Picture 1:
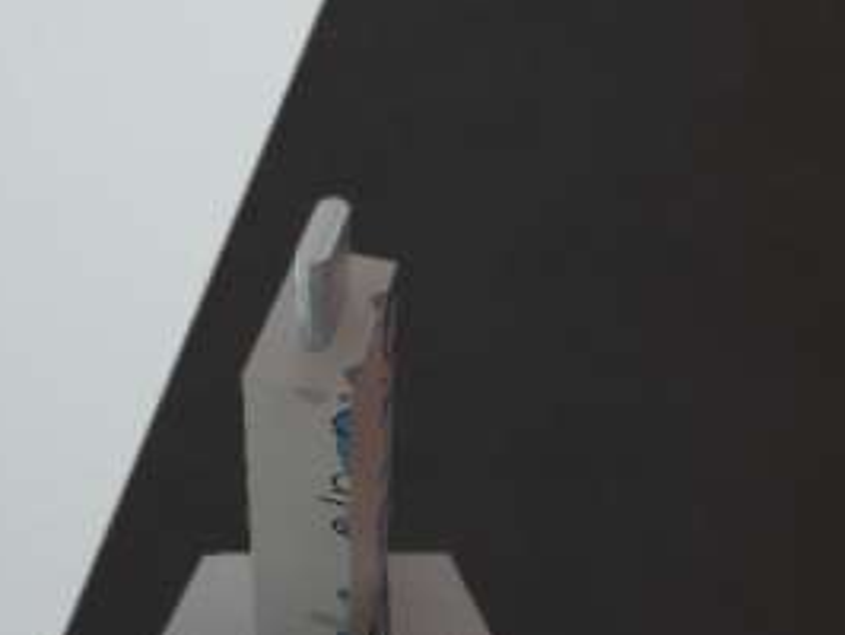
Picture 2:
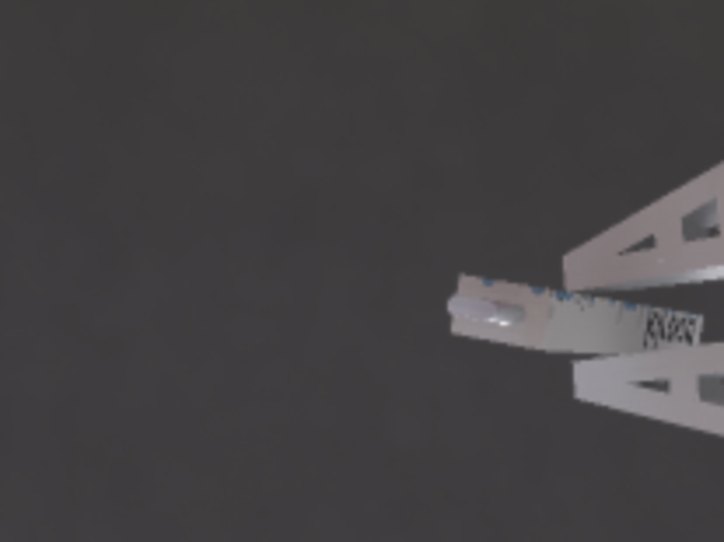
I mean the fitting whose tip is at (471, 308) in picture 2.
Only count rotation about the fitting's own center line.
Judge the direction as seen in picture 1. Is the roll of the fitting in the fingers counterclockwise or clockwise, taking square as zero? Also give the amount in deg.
16.4° clockwise
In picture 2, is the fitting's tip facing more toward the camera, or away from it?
toward
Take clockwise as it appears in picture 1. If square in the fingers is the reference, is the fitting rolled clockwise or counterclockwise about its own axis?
clockwise
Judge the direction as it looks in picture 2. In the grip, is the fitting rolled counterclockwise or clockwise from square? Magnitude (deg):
16.4° clockwise
